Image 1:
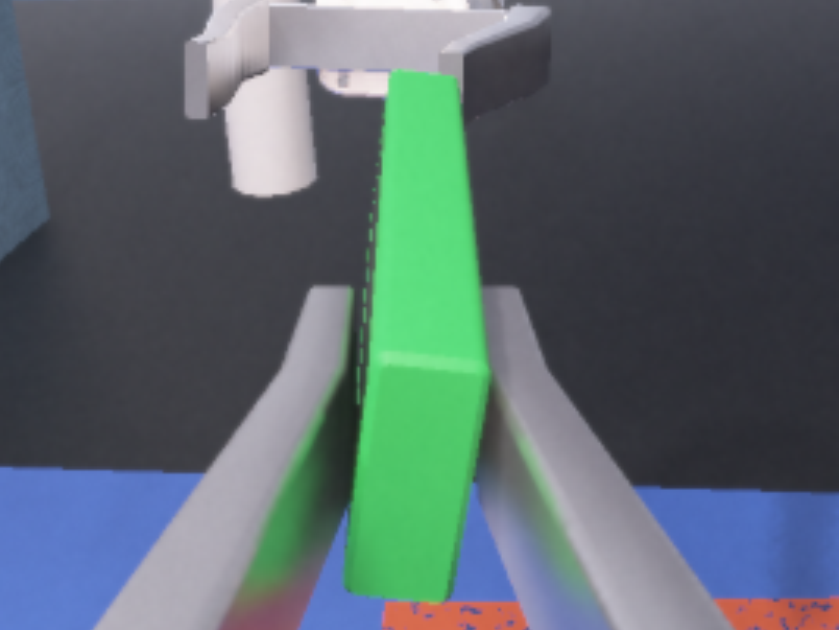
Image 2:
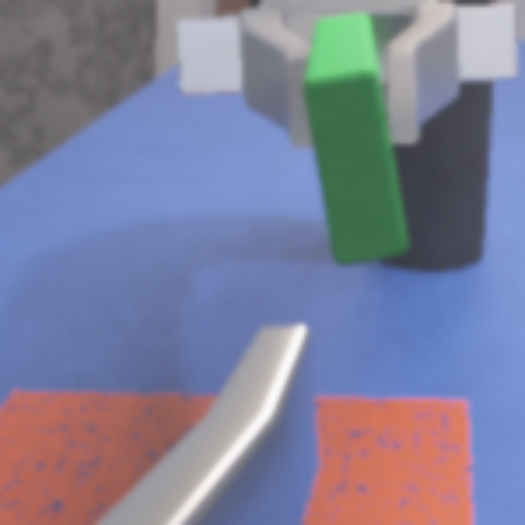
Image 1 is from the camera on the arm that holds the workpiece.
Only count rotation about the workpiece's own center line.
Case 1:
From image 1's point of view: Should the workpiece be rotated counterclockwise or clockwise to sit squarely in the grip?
counterclockwise
